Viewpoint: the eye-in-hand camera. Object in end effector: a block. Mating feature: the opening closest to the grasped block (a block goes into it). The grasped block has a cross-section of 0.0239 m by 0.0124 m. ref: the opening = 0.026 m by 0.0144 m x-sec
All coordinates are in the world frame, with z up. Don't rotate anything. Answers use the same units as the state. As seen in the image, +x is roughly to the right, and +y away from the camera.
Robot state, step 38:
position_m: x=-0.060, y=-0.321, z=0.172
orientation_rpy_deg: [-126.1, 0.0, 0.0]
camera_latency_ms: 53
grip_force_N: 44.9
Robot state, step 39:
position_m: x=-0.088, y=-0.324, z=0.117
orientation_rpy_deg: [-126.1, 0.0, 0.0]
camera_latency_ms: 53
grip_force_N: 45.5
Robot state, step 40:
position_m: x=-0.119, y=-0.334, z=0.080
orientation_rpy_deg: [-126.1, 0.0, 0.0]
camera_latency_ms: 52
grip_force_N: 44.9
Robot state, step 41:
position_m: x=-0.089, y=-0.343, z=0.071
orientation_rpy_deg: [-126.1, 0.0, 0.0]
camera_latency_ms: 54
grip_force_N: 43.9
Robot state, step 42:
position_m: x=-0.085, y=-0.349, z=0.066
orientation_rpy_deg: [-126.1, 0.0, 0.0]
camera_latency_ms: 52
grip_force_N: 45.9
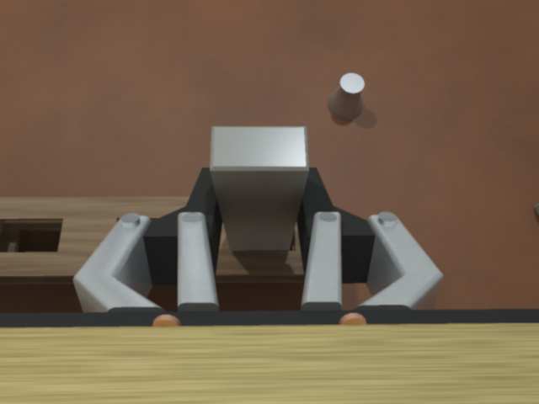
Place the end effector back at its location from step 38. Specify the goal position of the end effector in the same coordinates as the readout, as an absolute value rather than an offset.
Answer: x=-0.060, y=-0.321, z=0.172
